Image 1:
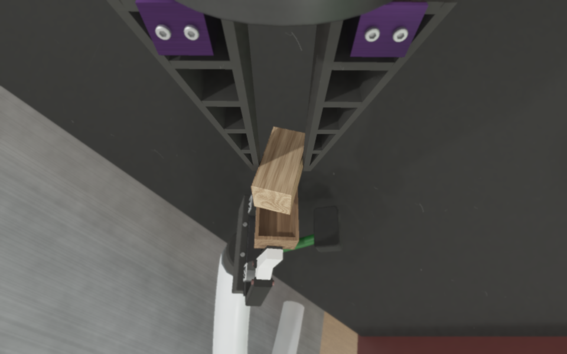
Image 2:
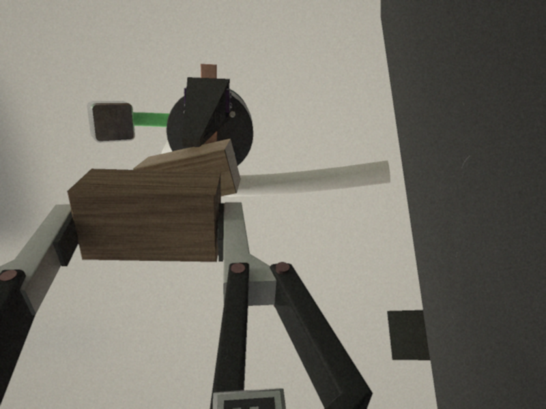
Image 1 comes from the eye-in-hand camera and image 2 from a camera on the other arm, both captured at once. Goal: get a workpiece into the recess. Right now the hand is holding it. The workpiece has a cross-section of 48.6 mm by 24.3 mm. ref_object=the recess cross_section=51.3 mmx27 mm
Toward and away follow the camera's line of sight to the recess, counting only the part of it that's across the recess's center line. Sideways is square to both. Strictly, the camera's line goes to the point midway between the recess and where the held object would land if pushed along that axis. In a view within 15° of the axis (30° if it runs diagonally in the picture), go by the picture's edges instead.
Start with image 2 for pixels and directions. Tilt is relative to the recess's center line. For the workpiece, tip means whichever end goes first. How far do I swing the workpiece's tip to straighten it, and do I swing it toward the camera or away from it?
4°, away from the camera
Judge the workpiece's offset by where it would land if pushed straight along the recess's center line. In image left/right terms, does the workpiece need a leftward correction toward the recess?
Yes
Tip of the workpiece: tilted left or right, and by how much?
Left by 5°
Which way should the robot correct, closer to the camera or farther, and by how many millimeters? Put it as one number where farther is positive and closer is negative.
+4 mm
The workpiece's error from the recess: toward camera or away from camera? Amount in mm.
Toward camera, 4 mm.
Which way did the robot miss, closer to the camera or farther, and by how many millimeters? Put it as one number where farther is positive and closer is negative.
-4 mm
